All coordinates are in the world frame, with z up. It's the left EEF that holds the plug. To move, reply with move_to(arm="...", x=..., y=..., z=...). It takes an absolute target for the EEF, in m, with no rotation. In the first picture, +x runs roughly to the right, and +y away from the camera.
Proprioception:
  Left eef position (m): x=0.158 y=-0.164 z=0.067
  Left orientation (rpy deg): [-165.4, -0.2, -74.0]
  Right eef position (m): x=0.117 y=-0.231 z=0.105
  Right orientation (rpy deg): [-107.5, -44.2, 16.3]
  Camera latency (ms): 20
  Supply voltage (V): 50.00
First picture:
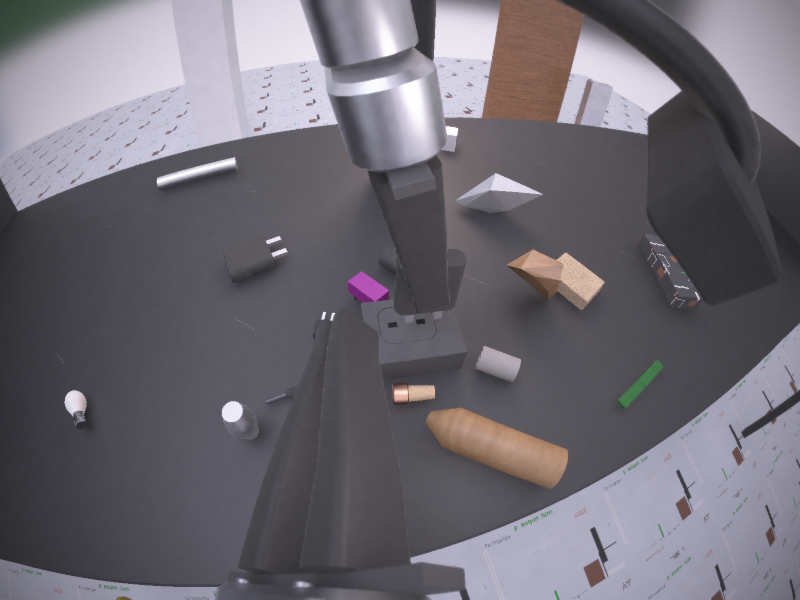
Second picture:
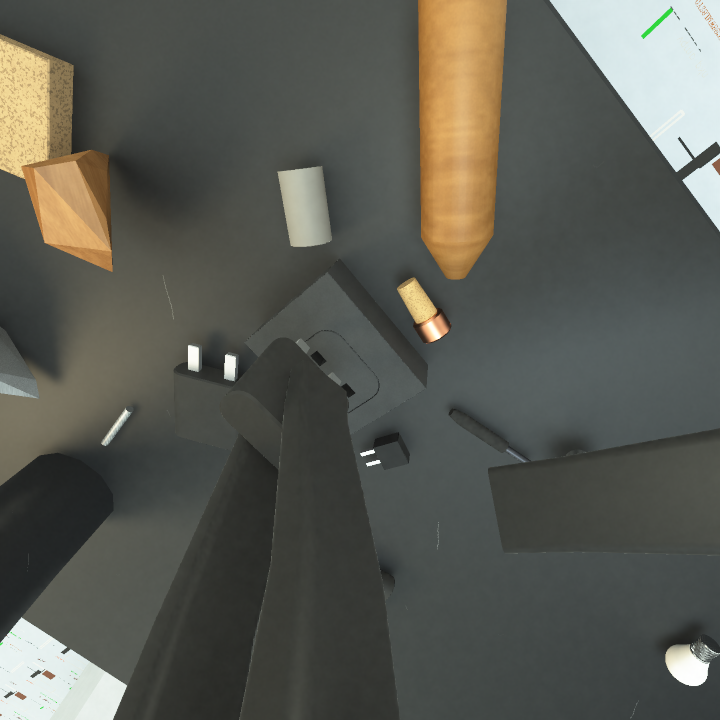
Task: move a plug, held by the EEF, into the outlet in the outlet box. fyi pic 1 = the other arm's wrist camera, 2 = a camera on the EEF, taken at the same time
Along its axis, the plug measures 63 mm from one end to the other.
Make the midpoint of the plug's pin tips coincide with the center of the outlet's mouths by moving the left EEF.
move_to(arm="left", x=0.147, y=-0.164, z=0.060)
